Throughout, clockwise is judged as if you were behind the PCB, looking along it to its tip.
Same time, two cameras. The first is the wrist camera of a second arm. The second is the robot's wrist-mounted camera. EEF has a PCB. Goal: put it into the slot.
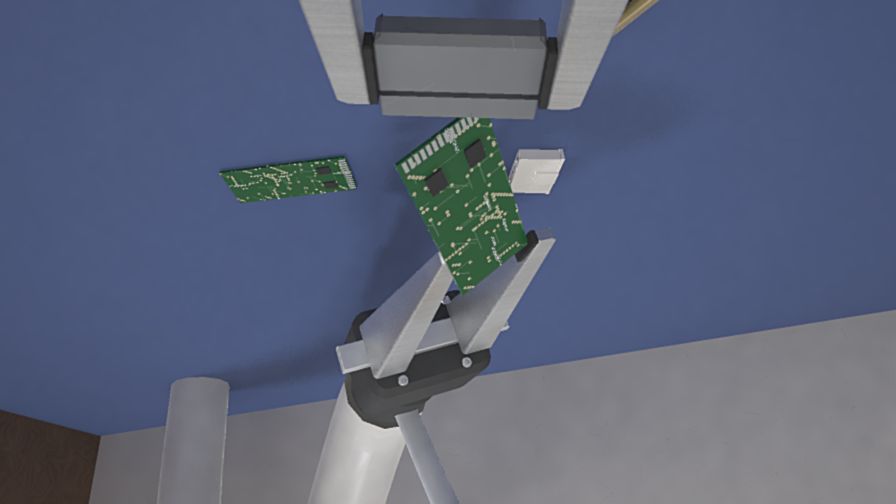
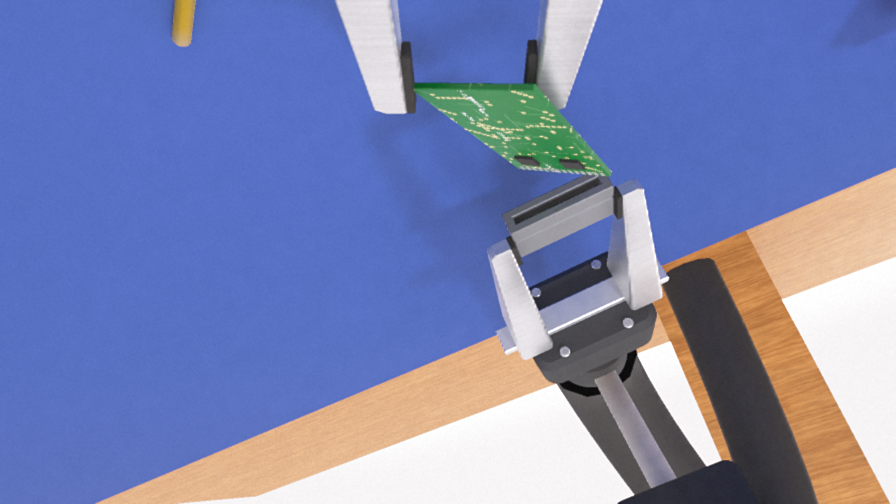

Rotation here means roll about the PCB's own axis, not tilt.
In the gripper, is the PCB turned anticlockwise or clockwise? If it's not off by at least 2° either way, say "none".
clockwise

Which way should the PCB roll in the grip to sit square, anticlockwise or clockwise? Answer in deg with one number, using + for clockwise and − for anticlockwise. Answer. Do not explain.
-12
